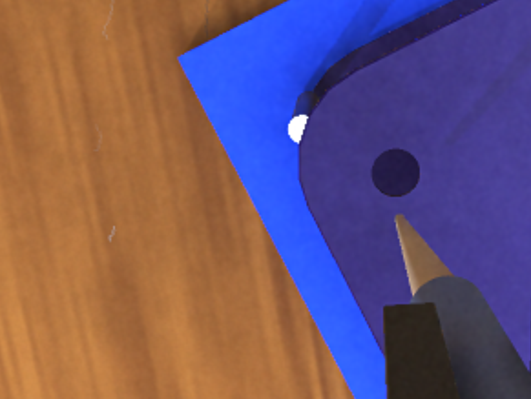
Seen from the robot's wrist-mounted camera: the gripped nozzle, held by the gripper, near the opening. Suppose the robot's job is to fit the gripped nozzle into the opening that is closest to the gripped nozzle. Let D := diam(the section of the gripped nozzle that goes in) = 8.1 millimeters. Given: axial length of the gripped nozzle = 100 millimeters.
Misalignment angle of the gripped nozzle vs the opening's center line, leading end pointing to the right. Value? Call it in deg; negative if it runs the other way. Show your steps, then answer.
Leading end at [399, 218]
50 mm back along its center line: [449, 317]
If it were straight, that would be at [416, 290]
The difference has a component of 33.3 px to the right
At about 7.28 px/mm, that's 33.3 / 7.28 = 4.6 mm
Its rear end leans asin(4.6 / 50) = 5° that way, so its leading end points to the left
Answer: -5
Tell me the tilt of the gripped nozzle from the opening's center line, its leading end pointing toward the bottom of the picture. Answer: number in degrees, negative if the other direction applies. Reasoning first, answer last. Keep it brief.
Leading end at [399, 218]
50 mm back along its center line: [449, 317]
If it were straight, that would be at [416, 290]
The difference has a component of 28.0 px toward the bottom of the picture
At about 7.01 px/mm, that's 28.0 / 7.01 = 4.0 mm
Its rear end leans asin(4.0 / 50) = 5° that way, so its leading end points toward the top of the picture
Answer: -5
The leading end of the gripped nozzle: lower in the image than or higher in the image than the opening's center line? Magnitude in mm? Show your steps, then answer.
Leading end at [399, 218], opening at [395, 172]
Gap along the axis ≈ 8.8 mm
Pushed straight in, it lands at [396, 208]
Its miss has a component of 35.7 px toward the bottom of the picture
Scale that way ≈ 5.41 px/mm
Offset = 35.7 / 5.41 = 6.6 mm
Answer: Lower, 6.6 mm
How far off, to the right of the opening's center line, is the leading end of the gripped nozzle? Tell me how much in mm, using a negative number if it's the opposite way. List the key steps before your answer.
Leading end at [399, 218], opening at [395, 172]
Gap along the axis ≈ 8.8 mm
Pushed straight in, it lands at [396, 208]
Its miss has a component of 1.6 px to the right
Scale that way ≈ 5.49 px/mm
Offset = 1.6 / 5.49 = 0.3 mm
Answer: 0.3
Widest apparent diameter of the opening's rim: 49 px
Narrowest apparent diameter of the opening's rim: 48 px
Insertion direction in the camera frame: [0.01, -0.26, 0.97]
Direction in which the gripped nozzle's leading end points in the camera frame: [-0.09, -0.33, 0.94]
